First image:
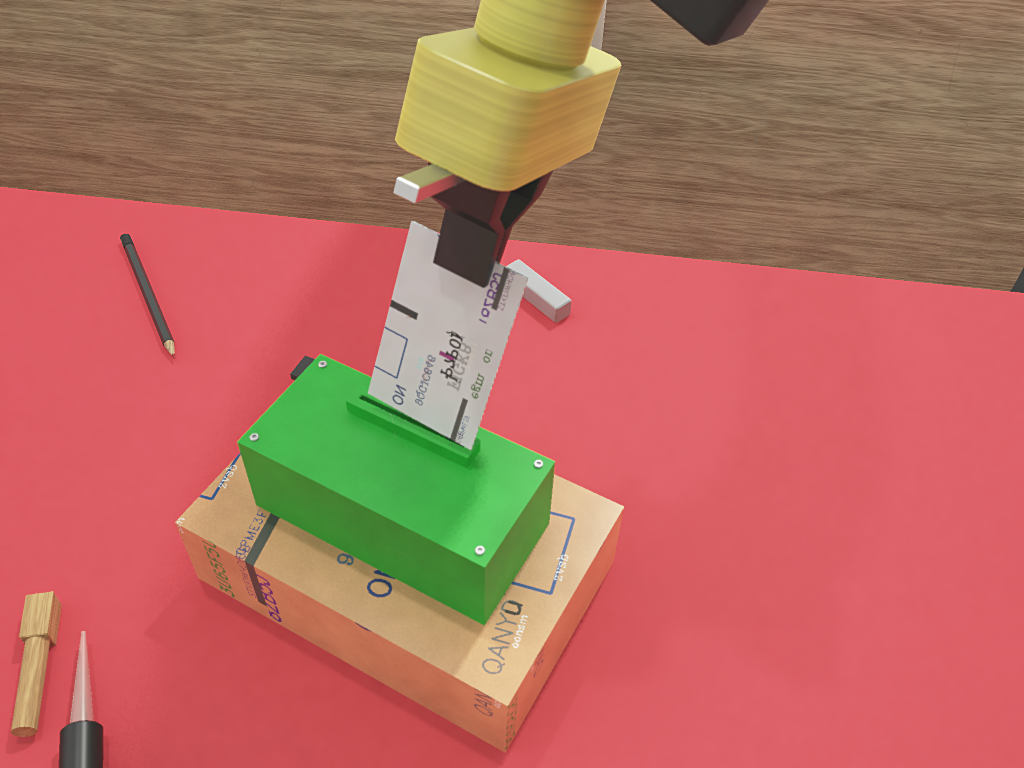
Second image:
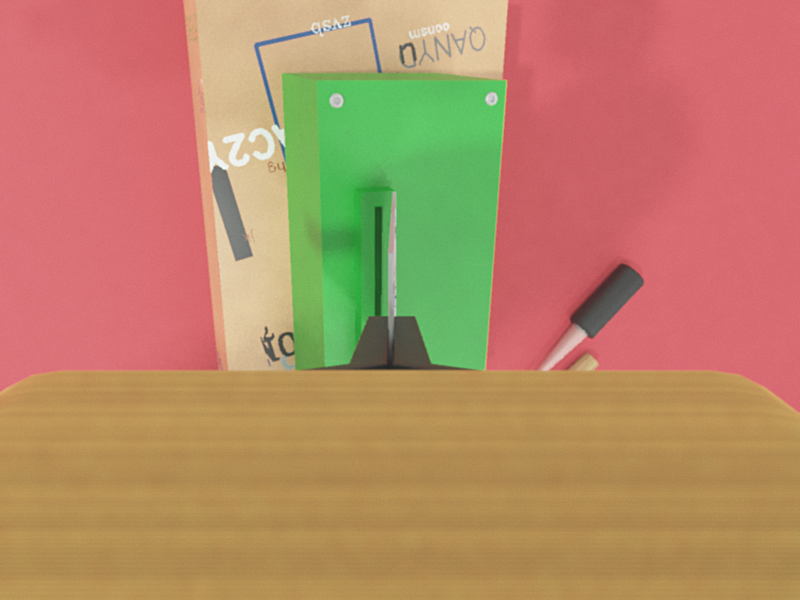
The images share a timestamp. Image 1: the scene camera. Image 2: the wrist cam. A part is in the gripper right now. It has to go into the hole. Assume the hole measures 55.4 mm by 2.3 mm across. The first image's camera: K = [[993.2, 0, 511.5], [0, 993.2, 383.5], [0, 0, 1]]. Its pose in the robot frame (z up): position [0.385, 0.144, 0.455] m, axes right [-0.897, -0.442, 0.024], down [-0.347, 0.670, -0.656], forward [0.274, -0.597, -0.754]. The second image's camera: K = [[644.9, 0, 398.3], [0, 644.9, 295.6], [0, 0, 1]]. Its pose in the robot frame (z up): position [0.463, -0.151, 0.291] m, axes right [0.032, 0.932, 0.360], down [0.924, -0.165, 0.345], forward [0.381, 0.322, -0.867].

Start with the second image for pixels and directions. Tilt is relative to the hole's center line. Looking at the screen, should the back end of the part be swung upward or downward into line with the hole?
downward
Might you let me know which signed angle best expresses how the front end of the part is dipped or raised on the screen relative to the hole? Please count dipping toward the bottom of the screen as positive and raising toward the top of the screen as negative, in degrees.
+6°
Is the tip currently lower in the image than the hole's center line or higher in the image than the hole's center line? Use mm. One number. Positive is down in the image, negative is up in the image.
-5.9
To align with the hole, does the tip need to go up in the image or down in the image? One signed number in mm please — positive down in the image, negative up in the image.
5.9
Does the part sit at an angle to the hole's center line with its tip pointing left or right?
Right
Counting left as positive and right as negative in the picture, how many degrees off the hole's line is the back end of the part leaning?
21°
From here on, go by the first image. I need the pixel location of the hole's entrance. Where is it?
[411, 419]
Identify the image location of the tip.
[418, 421]
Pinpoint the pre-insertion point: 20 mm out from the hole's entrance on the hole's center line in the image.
[409, 390]
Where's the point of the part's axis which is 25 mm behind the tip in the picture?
[432, 374]
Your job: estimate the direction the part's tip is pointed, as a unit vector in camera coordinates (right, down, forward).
[-0.28, 0.81, 0.52]
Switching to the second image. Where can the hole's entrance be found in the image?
[378, 291]
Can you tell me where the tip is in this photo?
[394, 279]
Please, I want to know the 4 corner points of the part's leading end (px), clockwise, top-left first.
[392, 196], [395, 196], [396, 356], [393, 356]
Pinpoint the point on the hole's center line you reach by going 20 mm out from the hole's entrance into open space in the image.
[401, 314]
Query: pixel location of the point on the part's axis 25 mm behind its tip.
[393, 302]
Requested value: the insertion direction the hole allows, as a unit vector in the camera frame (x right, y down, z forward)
[-0.36, -0.34, 0.87]
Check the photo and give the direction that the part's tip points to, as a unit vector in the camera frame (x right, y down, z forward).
[0.00, -0.28, 0.96]
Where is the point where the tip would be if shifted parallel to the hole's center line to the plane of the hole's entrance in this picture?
[387, 273]
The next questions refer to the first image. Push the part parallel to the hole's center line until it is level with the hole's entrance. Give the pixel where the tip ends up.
[419, 429]
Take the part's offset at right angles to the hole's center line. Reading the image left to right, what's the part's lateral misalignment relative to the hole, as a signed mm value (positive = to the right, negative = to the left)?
+3.0 mm
